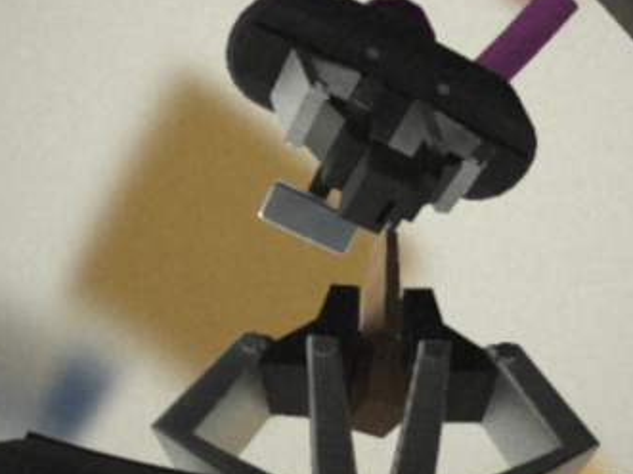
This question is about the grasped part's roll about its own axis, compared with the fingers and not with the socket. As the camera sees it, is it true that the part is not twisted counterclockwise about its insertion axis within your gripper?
Yes
